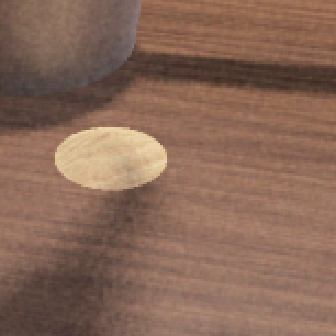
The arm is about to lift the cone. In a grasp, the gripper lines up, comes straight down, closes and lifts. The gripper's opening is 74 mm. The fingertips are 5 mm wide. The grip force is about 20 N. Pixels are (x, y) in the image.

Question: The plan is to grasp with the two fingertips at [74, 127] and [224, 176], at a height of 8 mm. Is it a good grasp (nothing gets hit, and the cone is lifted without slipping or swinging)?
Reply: No
